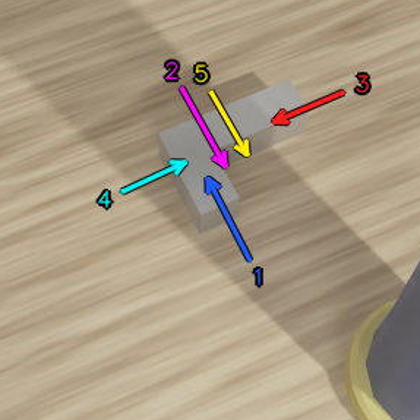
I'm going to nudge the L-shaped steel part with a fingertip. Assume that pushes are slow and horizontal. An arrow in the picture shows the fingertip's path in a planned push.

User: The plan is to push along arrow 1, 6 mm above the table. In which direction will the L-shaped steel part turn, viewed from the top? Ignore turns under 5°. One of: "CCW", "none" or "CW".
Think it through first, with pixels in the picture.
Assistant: The push goes from [249, 259] to [208, 179].
In the picture, it goes mostly up.
The center of mass is at [225, 149]. Projected to the push's height, it's at [224, 156].
The push's line passes left of the center of mass.
Pushing up, left of the center of mass, turns it clockwise.
Answer: CW
